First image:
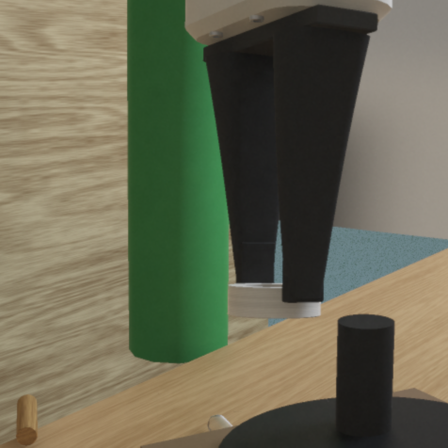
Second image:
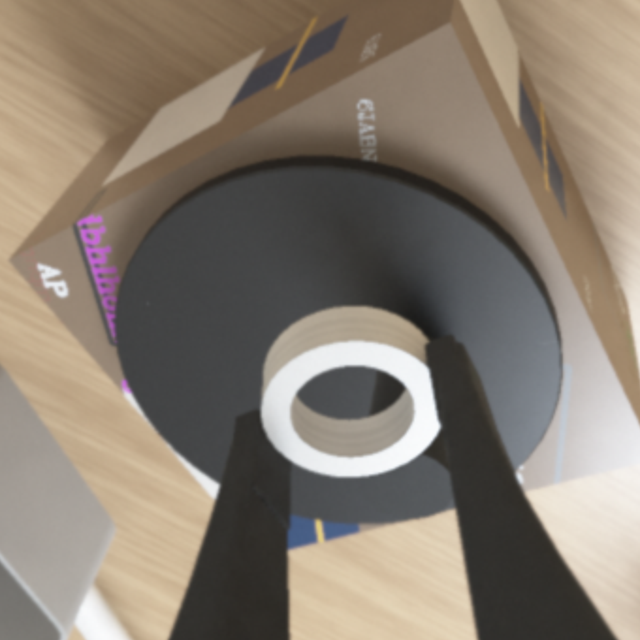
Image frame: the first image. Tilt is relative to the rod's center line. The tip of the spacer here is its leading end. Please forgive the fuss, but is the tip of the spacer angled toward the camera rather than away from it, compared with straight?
Yes
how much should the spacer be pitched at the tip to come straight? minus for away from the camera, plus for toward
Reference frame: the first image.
-10.4°
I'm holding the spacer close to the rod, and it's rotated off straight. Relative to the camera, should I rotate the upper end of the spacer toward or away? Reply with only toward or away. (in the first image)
toward
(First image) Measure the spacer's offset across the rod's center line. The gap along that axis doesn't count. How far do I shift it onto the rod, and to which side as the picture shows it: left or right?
33.2 mm to the right
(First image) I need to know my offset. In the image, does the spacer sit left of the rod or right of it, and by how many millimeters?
Left of it, 33.2 mm
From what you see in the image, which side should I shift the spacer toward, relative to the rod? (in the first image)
The right
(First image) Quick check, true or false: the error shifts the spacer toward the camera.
True
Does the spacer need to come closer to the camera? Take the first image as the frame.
No.
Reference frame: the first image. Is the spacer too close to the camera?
Yes.
